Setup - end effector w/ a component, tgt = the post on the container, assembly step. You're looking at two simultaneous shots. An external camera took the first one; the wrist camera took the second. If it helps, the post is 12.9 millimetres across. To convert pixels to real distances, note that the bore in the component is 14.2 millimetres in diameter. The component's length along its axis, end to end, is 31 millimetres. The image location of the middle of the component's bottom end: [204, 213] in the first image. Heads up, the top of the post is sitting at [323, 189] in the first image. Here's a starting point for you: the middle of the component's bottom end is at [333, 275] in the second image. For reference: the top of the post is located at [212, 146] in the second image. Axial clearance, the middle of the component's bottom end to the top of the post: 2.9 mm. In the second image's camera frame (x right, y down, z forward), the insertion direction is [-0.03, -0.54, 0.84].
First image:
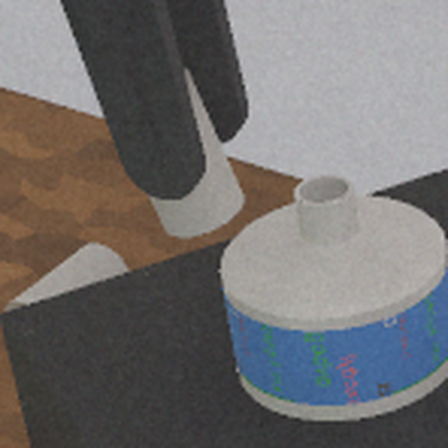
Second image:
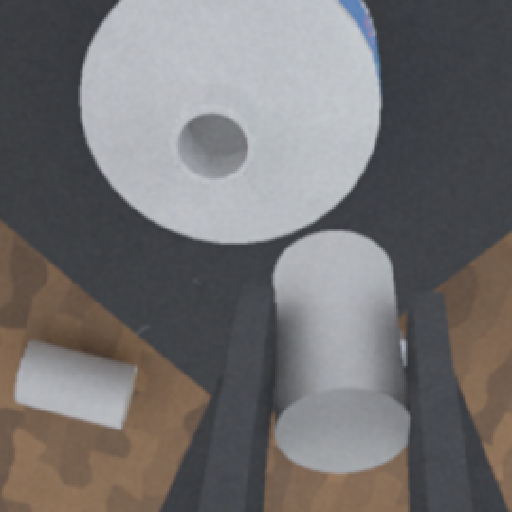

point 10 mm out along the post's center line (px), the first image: [317, 148]
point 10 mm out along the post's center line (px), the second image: [202, 174]
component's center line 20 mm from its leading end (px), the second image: [339, 372]
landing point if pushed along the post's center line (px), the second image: [333, 265]
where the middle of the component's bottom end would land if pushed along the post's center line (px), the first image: [206, 225]
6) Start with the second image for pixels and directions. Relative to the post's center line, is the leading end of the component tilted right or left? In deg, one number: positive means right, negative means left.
-6.2
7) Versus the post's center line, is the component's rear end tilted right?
yes
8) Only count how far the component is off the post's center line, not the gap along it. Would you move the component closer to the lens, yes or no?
Yes
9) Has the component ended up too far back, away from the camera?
Yes
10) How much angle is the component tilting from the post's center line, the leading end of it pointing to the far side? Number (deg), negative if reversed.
-11.4
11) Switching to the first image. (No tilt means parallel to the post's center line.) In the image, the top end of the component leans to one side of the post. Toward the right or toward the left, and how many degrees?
Toward the left, 12.8°
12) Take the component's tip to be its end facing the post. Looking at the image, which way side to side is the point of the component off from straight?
Right
